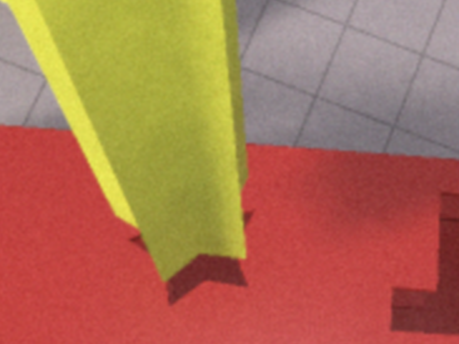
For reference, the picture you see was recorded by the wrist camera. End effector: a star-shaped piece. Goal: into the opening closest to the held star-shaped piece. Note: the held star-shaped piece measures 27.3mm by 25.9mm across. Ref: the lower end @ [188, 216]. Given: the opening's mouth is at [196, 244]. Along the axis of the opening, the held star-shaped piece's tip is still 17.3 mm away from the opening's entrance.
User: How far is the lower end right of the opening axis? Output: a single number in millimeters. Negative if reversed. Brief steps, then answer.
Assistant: Lower end at [188, 216], opening at [196, 244]
Gap along the axis ≈ 17.3 mm
Pushed straight in, it lands at [195, 239]
Its miss has a component of 0.3 px left
Scale that way ≈ 4.69 px/mm
Offset = 0.3 / 4.69 = 0.1 mm
Final answer: -0.1
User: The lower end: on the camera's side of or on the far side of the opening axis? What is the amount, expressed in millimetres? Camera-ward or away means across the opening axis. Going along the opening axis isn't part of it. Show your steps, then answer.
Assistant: Lower end at [188, 216], opening at [196, 244]
Gap along the axis ≈ 17.3 mm
Pushed straight in, it lands at [195, 239]
Its miss has a component of 5.8 px away from the camera
Scale that way ≈ 4.5 px/mm
Offset = 5.8 / 4.5 = 1.3 mm
Final answer: 1.3 mm to the far side
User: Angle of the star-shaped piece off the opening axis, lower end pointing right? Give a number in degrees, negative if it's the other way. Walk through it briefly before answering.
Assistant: Lower end at [188, 216]
50 mm back along its center line: [163, 123]
If it were straight, that would be at [163, 123]
The difference has a component of 0.0 px left
At about 6.62 px/mm, that's 0.0 / 6.62 = 0.0 mm
Its upper end leans asin(0.0 / 50) = 0° that way
Final answer: 0
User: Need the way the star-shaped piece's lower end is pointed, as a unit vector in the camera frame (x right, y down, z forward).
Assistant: [-0.06, 0.24, 0.97]
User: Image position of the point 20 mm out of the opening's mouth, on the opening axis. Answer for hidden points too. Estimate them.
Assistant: [189, 218]
